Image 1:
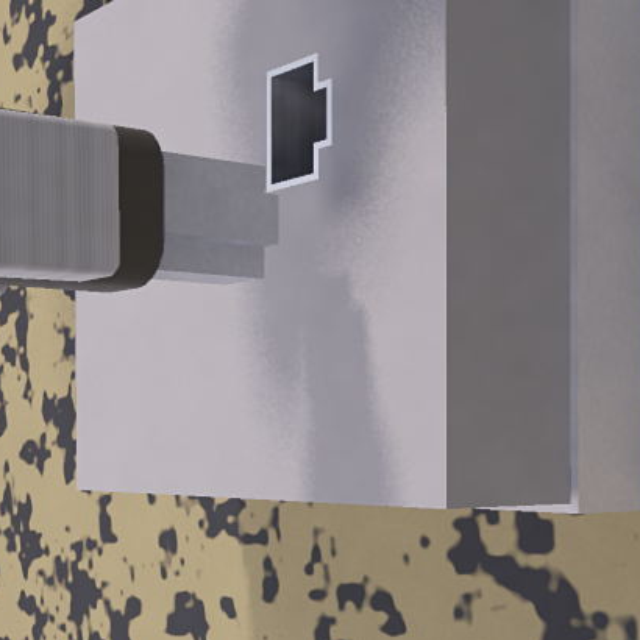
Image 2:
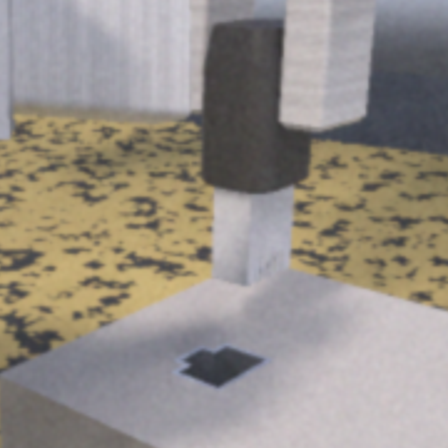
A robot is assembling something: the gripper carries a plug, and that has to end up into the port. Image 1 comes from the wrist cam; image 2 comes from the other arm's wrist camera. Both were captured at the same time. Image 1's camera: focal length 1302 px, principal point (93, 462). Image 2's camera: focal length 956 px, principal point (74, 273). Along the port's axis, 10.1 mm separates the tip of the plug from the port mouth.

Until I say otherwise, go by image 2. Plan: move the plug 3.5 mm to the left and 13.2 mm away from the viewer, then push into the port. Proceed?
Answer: No. That move goes the wrong way. Shift the plug 3.5 mm to the left and 13.2 mm toward the viewer. Then slide it straight in.

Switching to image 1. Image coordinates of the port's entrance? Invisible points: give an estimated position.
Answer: (292, 124)

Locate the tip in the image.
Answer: (245, 226)

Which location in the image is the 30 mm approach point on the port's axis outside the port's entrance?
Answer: (61, 86)

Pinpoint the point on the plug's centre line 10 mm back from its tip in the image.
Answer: (169, 218)

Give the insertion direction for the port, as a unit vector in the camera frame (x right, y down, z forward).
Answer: [0.85, -0.01, 0.53]

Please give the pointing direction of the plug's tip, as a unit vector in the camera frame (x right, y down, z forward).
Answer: [0.84, -0.01, 0.54]

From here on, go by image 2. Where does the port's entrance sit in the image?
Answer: (222, 366)

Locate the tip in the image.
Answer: (251, 272)

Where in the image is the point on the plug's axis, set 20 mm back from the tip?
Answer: (256, 147)

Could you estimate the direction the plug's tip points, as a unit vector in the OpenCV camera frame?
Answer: [0.03, 0.94, 0.35]

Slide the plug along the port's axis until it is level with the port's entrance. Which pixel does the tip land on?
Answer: (247, 331)

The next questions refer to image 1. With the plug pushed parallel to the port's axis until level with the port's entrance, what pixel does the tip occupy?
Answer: (318, 234)
